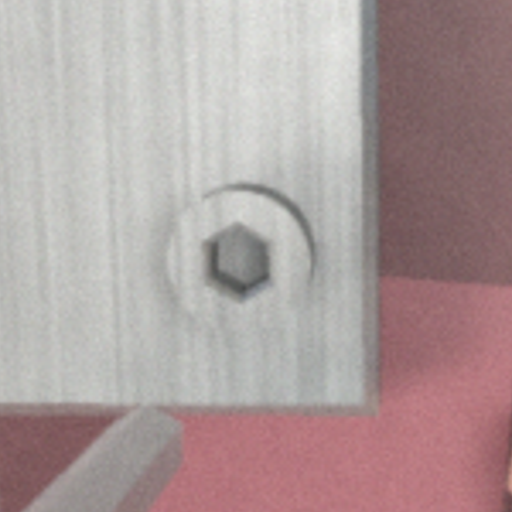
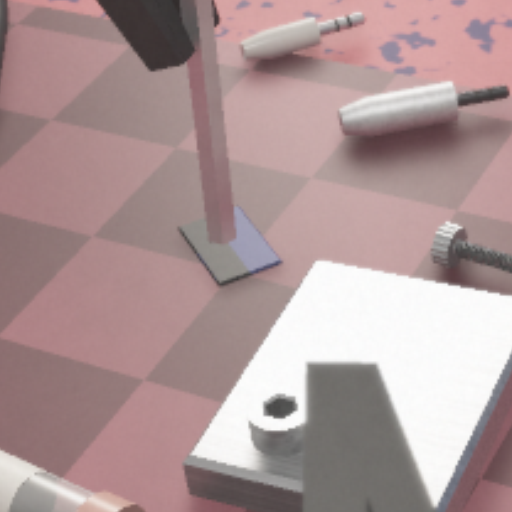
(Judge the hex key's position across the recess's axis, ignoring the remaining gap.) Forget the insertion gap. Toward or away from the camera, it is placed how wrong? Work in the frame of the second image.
Too far away from the camera
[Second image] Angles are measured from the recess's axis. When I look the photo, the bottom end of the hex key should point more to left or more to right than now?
right
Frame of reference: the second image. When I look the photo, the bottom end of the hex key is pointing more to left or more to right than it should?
left
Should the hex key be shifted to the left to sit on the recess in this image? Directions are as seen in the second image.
No
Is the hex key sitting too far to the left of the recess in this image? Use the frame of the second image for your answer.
Yes
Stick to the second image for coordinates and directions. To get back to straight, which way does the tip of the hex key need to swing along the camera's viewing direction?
Toward the camera
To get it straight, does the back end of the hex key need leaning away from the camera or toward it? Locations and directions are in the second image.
Away from the camera
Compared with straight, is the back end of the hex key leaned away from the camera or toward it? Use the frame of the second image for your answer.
Toward the camera
